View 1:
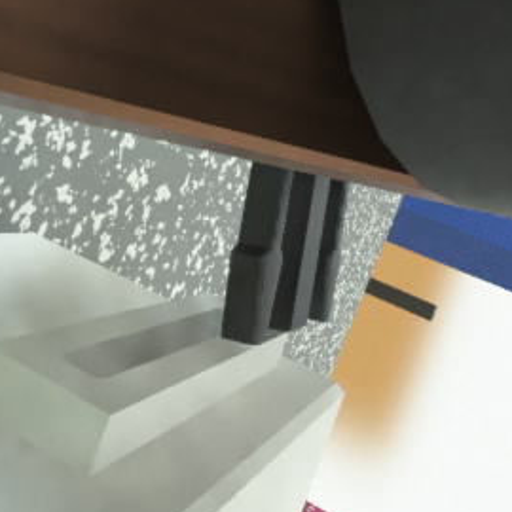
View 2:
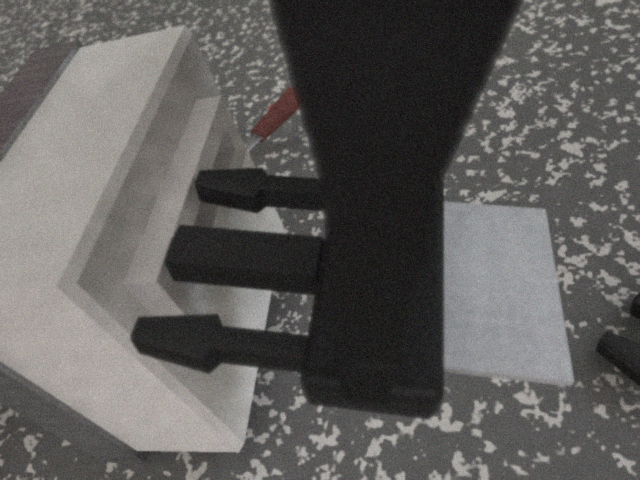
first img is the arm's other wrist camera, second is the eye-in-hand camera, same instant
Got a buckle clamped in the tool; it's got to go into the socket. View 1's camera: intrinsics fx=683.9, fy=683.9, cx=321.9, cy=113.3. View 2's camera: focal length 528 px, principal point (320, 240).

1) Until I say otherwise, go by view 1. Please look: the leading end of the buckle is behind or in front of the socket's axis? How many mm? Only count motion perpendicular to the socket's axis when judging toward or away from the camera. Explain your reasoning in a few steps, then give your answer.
View 1: leading end at (282, 327), socket at (173, 335)
View 2: leading end at (173, 252), socket at (210, 202)
Let g be the gap along the axis, d the offset away from view 1's camera, and s the offset to the right in view 1
s ≈ 12.4 mm
In view 1 it looks 5.3 mm out along the axis: 0.95 g + 0.32 d - 0.03 s = 5.3
In view 2 it looks 6.5 mm across the axis (down is positive): 0.9 d - 0.44 s = 6.5
Solving: g = 1.5 mm, d = 13.3 mm
Final answer: behind, 13.3 mm
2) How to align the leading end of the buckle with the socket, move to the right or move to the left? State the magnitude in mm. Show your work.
Leading end at (282, 327), socket at (173, 335)
Gap along the axis ≈ 1.4 mm
Pushed straight in, it lands at (278, 337)
Its miss has a component of 99.2 px to the right
Scale that way ≈ 8.02 px/mm
Offset = 99.2 / 8.02 = 12.4 mm
Final answer: left, 12.4 mm
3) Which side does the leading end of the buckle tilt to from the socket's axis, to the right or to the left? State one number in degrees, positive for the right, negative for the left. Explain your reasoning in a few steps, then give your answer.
Leading end at (282, 327)
20 mm back along its center line: (307, 180)
If it were straight, that would be at (333, 187)
The difference has a component of 26.6 px to the left
At about 7.28 px/mm, that's 26.6 / 7.28 = 3.7 mm
Its back end leans asin(3.7 / 20) = 11° that way, so its leading end points to the right
Final answer: +11
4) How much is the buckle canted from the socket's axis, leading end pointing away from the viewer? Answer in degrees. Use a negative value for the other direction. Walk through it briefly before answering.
If it were straight, the buckle would be seen about 74° from end-on
It's seen about 81° from end-on
Its back end leans 81 - 74 = 7° away from the viewer, so its leading end points toward the viewer
Final answer: -7
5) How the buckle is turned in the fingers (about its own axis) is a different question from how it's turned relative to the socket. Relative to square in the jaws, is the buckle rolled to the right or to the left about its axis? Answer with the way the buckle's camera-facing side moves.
right
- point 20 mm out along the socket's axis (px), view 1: (233, 171)
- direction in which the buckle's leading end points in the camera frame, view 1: [-0.16, 0.98, -0.15]
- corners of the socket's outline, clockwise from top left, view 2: (225, 127), (235, 147), (193, 293), (177, 274)
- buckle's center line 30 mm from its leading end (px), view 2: (381, 271)
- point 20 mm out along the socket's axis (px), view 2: (320, 189)
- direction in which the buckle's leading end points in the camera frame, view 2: [-0.99, -0.08, 0.13]
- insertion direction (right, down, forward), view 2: [-0.96, 0.09, 0.26]
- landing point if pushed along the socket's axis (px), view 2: (164, 253)
